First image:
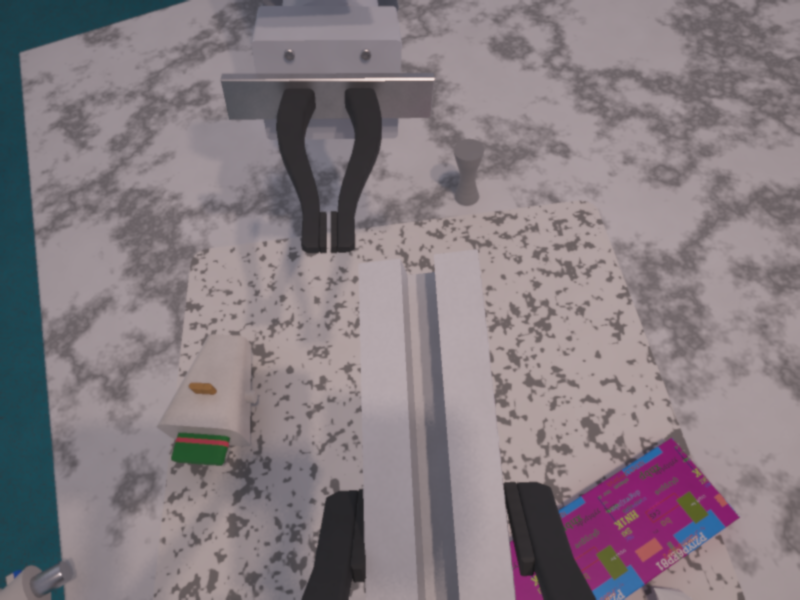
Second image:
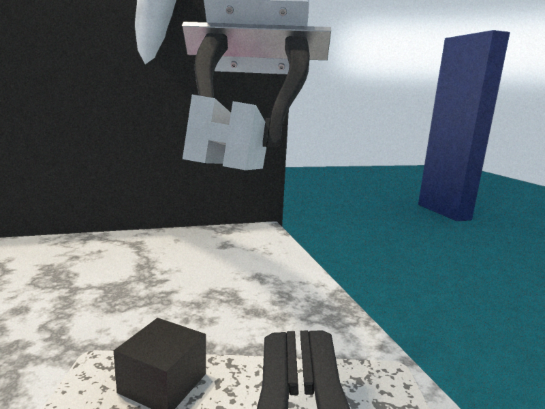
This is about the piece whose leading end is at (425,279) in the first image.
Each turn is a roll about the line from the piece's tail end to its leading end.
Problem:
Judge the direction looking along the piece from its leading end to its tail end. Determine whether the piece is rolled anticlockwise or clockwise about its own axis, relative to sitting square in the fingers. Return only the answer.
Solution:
clockwise
